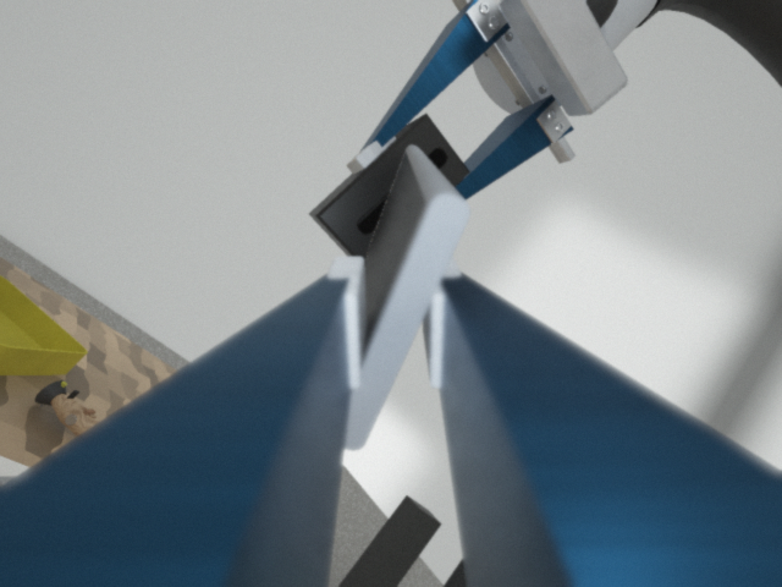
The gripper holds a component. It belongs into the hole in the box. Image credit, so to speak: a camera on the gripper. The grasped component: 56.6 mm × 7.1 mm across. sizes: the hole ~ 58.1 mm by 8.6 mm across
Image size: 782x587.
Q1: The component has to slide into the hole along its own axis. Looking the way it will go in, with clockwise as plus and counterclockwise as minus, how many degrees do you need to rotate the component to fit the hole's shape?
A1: +29°

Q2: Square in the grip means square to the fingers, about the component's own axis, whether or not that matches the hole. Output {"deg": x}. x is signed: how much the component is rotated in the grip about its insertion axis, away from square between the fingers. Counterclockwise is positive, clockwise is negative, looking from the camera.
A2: {"deg": -22}

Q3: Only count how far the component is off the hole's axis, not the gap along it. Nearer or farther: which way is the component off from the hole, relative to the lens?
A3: Nearer

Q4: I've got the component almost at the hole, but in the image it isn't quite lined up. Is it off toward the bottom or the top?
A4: bottom

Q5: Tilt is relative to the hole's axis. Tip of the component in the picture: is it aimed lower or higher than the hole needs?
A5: higher

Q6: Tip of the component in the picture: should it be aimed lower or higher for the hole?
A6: lower

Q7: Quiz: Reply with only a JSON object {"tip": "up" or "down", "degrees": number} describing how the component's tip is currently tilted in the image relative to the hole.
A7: {"tip": "up", "degrees": 10}

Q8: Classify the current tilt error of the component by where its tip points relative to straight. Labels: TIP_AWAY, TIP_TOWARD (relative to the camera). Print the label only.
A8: TIP_AWAY

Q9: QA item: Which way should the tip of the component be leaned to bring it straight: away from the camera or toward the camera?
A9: The tip should be leaned 15° toward the camera.
